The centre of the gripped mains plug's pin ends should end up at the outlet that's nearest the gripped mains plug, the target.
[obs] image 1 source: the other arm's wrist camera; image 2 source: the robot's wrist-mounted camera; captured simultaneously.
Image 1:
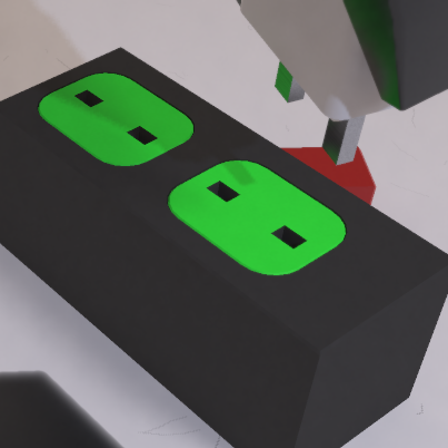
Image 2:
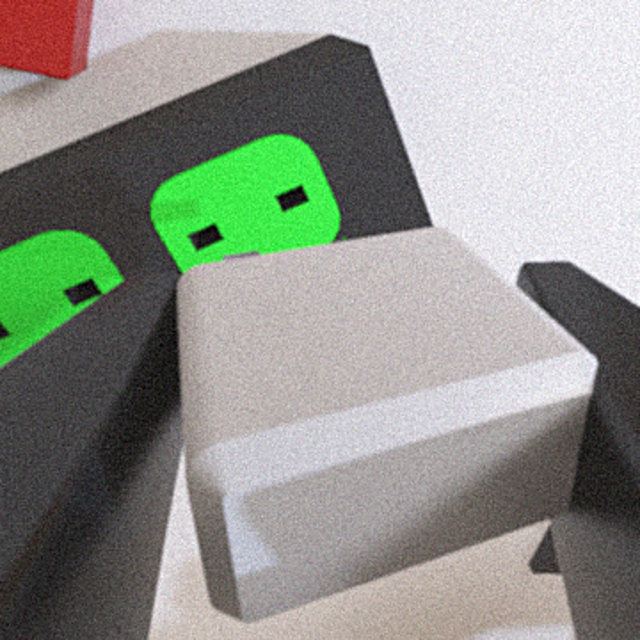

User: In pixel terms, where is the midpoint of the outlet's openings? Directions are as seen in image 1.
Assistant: [255, 213]

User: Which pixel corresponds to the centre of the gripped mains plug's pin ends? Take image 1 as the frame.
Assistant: [312, 124]

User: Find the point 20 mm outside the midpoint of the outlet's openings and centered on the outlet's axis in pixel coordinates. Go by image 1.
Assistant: [268, 148]

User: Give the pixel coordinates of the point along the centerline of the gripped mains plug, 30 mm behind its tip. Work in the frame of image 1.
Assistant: [338, 11]

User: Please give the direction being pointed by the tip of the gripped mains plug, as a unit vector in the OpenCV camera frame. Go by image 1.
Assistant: [0.04, 0.67, 0.75]

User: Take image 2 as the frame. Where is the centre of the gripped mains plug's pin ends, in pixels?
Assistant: [302, 251]

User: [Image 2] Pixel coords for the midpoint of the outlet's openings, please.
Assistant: [249, 217]

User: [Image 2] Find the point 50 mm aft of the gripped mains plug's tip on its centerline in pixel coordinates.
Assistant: [401, 456]

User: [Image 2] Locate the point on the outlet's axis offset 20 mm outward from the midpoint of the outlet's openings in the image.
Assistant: [254, 252]

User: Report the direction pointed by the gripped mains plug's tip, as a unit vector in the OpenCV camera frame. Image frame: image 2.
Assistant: [-0.32, -0.38, 0.87]

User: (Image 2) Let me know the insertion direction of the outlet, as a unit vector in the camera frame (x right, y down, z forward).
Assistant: [-0.25, -0.35, 0.90]

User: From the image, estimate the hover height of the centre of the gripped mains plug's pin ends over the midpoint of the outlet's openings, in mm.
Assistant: 32 mm

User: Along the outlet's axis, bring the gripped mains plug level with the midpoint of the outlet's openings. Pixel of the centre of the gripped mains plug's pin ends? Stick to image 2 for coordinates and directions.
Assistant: [284, 196]

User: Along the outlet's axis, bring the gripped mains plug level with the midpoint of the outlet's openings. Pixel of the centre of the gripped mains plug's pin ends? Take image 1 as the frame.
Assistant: [287, 231]

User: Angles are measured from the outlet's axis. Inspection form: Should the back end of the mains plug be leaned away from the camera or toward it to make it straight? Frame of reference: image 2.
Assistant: The back end should be leaned 3.2° toward the camera.

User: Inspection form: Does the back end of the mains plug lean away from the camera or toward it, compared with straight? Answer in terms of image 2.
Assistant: The back end leans 3.2° away from the camera.

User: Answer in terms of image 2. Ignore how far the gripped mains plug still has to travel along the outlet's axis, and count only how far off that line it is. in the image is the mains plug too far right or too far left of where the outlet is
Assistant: too far right

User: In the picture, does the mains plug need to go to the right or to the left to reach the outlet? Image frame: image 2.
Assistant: It needs to go to the left.

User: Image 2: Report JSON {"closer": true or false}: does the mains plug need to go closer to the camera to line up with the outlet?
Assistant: {"closer": false}

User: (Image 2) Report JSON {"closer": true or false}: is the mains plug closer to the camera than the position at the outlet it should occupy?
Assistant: {"closer": true}

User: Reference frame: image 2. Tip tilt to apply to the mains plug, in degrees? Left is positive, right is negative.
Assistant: -4.1°

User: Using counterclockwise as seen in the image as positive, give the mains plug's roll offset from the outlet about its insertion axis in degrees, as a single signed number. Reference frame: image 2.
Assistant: -19.3

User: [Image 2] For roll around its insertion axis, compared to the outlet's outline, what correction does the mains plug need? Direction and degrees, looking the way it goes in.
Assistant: Counterclockwise 19.3°
